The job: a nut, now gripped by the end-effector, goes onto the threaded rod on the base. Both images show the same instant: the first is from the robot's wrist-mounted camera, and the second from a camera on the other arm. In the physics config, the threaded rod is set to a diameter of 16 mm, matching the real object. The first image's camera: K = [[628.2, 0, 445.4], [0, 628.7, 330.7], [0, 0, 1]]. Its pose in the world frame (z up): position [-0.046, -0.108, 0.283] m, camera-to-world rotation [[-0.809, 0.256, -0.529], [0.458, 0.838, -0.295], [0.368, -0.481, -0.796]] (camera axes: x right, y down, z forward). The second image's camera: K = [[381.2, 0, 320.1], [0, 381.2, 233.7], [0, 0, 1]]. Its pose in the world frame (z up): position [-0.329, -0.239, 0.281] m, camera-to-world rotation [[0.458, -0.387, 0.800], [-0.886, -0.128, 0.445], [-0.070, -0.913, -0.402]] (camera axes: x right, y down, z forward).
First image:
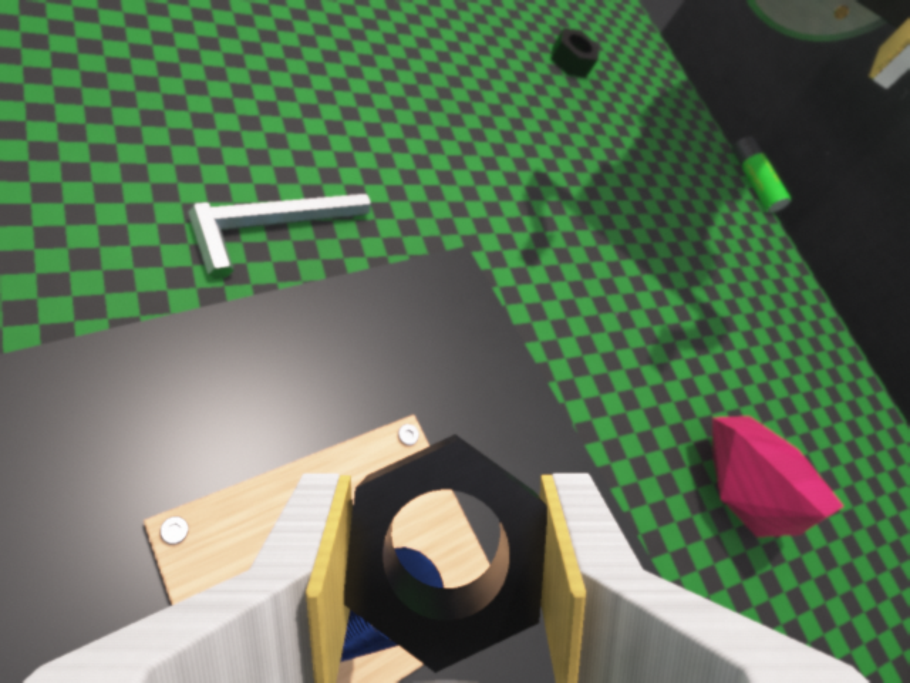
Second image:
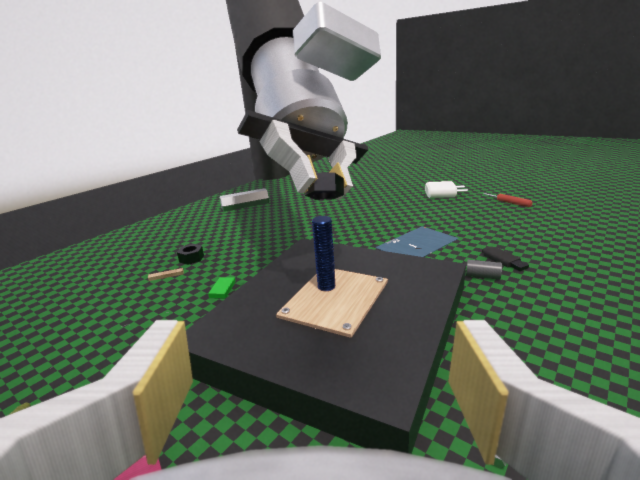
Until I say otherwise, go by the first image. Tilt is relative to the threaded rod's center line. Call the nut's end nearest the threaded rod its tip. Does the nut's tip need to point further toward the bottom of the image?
Yes
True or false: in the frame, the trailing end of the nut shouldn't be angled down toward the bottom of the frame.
True
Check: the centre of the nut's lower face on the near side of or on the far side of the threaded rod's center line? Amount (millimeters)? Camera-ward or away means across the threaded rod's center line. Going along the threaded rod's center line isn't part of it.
2.4 mm to the far side
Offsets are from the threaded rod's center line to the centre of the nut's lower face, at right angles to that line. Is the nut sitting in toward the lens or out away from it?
out
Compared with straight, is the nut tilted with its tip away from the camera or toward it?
It's tilted with its tip away from the camera.
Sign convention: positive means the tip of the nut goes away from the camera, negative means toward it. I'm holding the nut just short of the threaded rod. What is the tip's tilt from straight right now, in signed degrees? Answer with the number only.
31
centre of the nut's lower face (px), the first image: (446, 531)
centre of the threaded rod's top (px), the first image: (405, 592)
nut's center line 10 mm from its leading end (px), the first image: (446, 548)
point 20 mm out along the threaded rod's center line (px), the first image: (447, 572)
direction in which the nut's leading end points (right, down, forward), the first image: [0.00, 0.10, 1.00]
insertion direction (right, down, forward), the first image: [-0.37, 0.48, 0.80]
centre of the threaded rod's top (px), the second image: (321, 219)
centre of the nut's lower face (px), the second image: (324, 195)
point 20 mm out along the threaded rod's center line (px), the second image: (319, 194)
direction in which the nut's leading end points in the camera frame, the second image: [0.02, 0.99, -0.16]
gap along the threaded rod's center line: 20.6 mm
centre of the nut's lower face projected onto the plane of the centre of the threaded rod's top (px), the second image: (326, 221)
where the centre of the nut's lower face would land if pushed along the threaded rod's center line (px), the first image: (403, 558)
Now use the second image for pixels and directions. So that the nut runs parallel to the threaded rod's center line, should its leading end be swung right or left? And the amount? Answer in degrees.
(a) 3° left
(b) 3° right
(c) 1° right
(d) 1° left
b
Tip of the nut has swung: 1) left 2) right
1
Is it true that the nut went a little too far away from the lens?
No
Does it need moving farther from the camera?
Yes.
